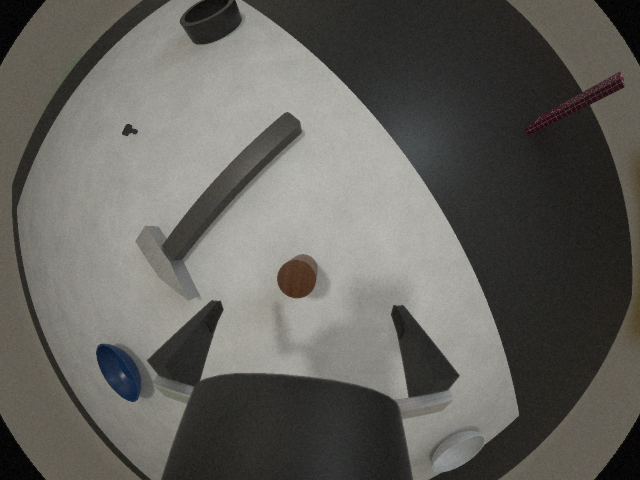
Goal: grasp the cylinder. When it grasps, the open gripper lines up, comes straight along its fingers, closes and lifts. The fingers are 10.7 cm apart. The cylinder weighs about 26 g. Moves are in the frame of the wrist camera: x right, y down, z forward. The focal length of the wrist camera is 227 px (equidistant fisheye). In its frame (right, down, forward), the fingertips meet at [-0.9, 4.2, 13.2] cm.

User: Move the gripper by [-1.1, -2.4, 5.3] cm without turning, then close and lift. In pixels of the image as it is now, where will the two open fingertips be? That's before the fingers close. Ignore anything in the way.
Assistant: [233, 260] and [360, 262]

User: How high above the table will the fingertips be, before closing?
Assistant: 4.9 cm

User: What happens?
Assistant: It's held firmly, and lifts cleanly.

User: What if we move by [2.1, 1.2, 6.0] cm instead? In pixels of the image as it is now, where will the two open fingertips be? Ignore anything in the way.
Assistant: [273, 301] and [393, 301]

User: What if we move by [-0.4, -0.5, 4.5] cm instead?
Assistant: [239, 284] and [369, 287]

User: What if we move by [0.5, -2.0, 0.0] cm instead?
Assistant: [228, 274] and [401, 277]

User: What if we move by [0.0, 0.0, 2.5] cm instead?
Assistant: [235, 296] and [381, 299]

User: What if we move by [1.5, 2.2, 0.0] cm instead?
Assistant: [246, 338] and [410, 339]

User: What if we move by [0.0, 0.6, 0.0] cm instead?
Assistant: [223, 314] and [391, 319]

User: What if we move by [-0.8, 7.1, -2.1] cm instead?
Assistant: [214, 407] and [376, 418]

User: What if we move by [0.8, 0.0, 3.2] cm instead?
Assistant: [249, 294] and [389, 296]
